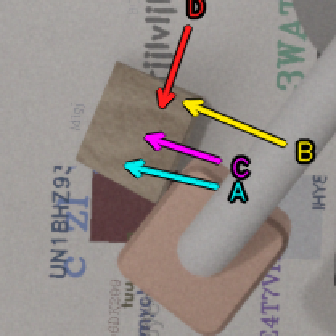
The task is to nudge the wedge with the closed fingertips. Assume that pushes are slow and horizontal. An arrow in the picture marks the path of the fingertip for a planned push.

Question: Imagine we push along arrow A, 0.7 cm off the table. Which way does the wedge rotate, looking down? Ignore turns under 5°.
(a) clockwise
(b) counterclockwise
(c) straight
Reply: a
